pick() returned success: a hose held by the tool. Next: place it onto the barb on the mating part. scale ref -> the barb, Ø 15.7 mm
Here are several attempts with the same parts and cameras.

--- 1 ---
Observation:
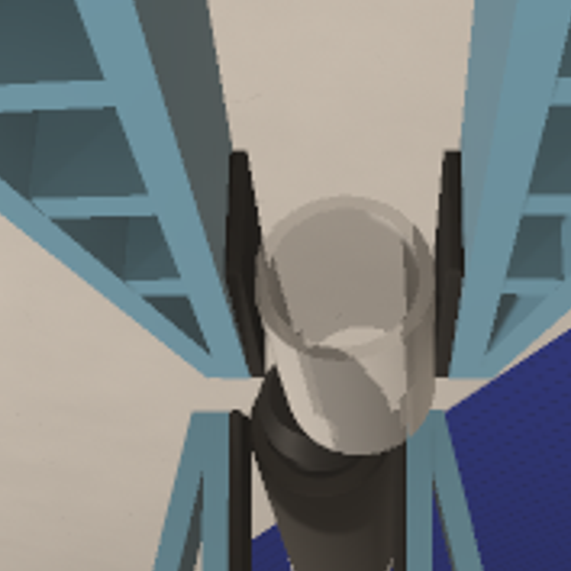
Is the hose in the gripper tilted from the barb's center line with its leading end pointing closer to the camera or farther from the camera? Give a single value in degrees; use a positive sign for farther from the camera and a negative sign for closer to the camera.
-0.3

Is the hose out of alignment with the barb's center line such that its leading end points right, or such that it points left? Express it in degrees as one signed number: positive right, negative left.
2.1
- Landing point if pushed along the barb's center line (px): (361, 390)
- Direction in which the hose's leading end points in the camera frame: [0.04, 0.26, 0.97]

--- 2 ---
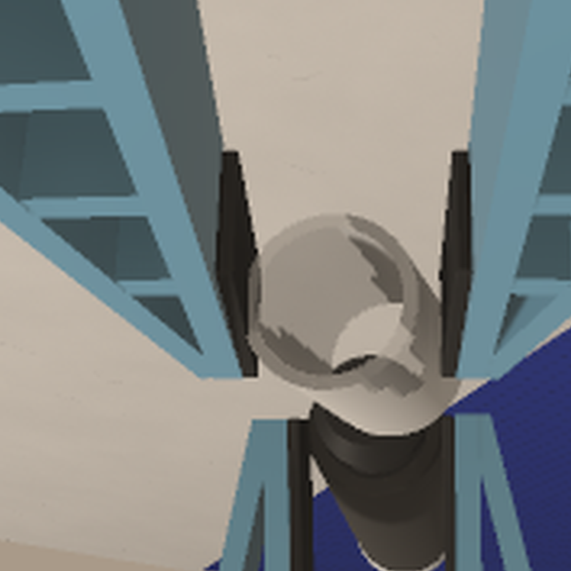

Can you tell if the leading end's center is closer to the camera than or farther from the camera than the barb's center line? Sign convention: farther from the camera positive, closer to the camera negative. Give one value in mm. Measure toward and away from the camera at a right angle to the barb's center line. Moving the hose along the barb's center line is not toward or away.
0.8

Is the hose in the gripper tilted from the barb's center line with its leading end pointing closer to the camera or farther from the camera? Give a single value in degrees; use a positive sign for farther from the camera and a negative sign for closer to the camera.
3.7

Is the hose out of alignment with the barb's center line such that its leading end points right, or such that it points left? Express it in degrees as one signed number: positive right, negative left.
8.9
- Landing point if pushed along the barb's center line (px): (397, 388)
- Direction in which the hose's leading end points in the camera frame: [0.21, 0.10, 0.97]

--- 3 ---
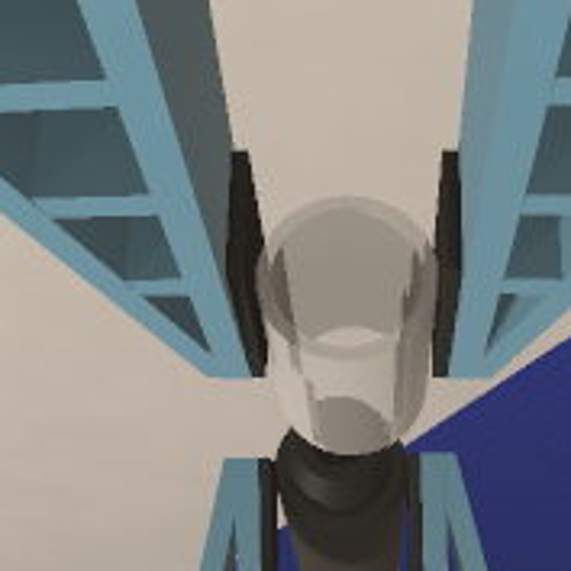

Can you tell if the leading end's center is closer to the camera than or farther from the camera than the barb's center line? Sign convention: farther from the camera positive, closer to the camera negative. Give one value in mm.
1.3

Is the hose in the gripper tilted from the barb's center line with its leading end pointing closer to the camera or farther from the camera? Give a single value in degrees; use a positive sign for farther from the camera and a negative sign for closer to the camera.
0.0

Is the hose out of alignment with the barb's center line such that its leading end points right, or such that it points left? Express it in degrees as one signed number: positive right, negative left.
0.0
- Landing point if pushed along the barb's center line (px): (354, 430)
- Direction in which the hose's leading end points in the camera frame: [0.00, 0.26, 0.97]

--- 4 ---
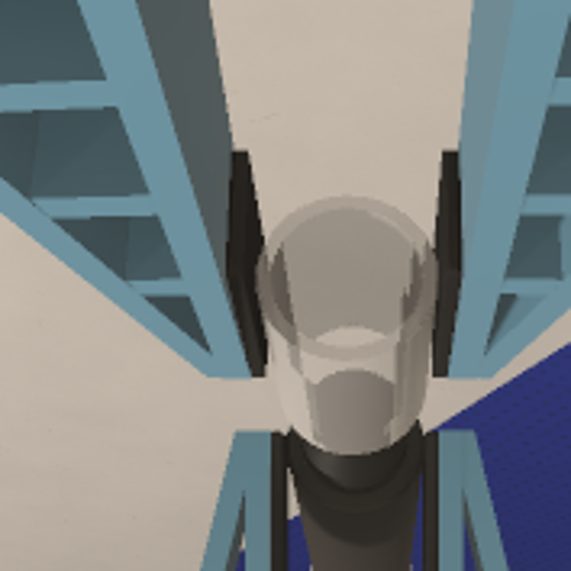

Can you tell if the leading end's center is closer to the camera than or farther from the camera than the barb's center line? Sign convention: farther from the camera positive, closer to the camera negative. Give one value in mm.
0.0

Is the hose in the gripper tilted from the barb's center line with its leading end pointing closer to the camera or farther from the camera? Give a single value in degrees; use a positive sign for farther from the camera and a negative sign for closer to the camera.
0.0

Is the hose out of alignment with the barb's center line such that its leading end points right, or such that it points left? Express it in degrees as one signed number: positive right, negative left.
0.0
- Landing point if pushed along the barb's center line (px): (353, 413)
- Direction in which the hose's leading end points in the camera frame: [0.00, 0.26, 0.97]

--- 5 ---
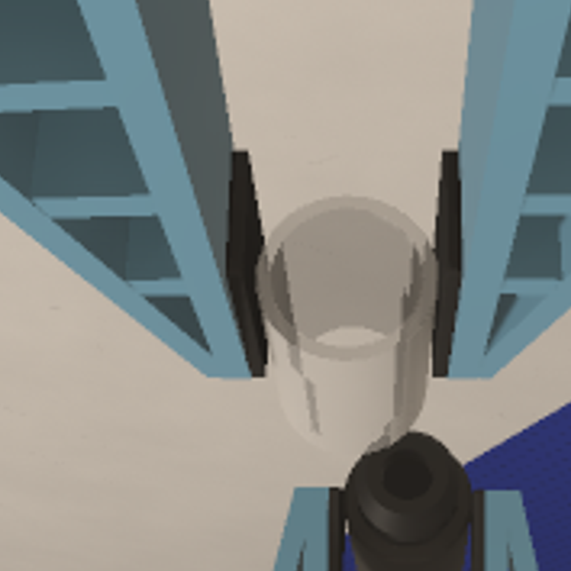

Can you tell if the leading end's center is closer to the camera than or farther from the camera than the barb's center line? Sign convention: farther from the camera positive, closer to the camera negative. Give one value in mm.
5.1

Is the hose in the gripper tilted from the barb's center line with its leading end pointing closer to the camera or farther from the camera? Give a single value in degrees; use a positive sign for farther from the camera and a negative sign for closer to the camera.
0.3

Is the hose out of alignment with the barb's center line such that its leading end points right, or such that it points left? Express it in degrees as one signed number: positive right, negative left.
-1.8
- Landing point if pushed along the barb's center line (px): (361, 444)
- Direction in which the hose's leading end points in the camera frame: [0.00, 0.26, 0.97]
